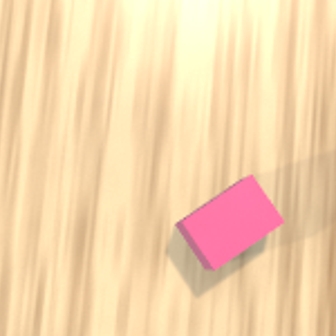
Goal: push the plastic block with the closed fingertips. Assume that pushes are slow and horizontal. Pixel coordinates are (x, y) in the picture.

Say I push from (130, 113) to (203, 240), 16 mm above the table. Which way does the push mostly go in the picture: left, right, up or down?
down

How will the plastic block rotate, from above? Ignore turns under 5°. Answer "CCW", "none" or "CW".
CCW
